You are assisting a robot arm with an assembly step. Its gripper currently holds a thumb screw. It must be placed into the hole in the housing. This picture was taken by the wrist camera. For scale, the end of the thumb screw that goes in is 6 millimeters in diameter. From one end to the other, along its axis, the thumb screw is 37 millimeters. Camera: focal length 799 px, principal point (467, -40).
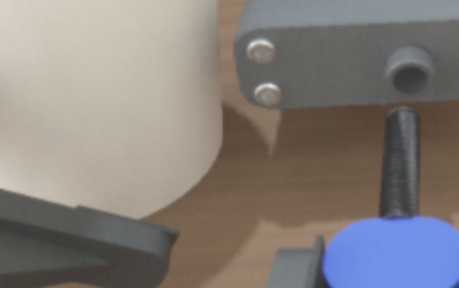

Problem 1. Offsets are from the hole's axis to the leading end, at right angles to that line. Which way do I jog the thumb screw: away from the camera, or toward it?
toward
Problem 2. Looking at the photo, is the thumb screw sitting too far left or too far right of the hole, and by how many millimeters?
Too far left, 1 mm
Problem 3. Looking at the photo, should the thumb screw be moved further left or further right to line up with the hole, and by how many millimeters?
Further right, 1 mm
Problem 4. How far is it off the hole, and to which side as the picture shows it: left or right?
1 mm to the left
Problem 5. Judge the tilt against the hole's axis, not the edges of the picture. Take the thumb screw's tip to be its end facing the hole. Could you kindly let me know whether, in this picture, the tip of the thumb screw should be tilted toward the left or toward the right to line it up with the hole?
The tip should be tilted toward the left.
